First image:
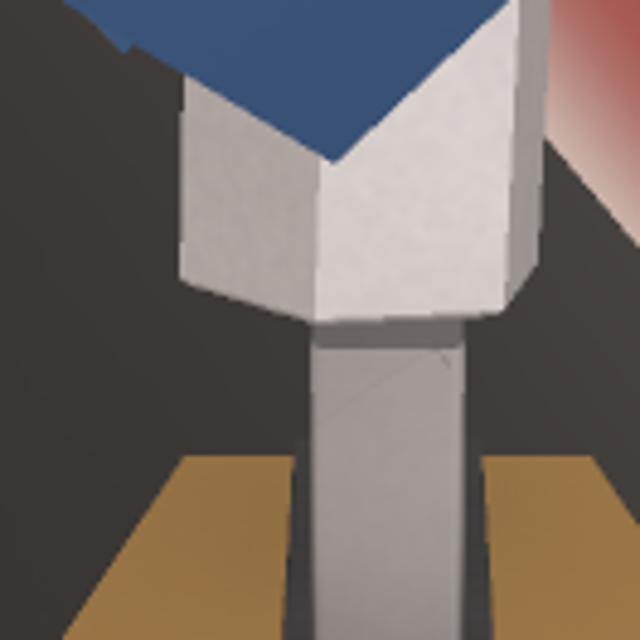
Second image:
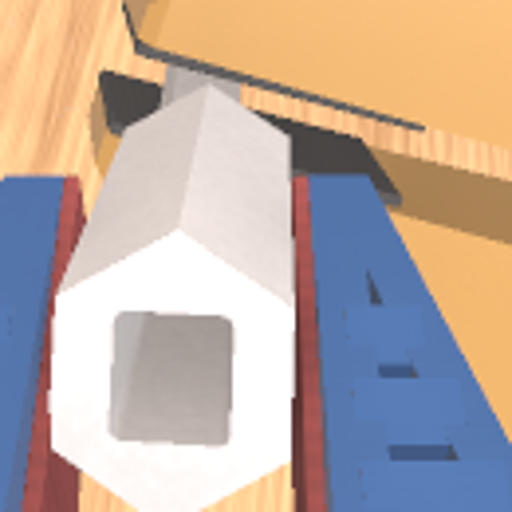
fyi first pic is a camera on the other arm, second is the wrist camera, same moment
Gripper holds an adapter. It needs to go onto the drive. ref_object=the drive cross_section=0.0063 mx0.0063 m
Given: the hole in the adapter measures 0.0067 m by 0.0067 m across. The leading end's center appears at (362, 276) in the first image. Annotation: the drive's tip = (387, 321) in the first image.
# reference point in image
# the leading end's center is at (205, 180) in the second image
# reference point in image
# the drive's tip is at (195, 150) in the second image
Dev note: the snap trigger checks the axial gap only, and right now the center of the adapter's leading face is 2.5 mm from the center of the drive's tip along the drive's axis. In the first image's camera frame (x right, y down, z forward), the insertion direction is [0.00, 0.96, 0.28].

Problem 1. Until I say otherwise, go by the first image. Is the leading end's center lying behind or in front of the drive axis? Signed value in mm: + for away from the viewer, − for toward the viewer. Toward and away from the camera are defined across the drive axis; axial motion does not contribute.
-1
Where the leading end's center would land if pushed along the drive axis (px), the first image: (362, 332)

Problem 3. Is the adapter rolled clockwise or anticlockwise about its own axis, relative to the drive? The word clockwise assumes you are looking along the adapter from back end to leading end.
Anticlockwise

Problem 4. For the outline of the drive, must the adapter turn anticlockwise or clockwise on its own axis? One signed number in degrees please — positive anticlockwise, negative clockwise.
-17
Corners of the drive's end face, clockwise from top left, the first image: (315, 296), (460, 296), (465, 348), (310, 348)

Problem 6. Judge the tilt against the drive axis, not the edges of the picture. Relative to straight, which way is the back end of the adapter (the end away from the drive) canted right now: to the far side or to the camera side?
Far side

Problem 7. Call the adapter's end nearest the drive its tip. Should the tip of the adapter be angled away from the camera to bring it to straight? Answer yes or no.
yes
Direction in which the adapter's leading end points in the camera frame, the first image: [-0.04, 0.97, 0.23]
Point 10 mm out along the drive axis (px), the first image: (387, 93)
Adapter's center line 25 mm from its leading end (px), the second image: (178, 336)
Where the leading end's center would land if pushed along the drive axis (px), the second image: (206, 167)
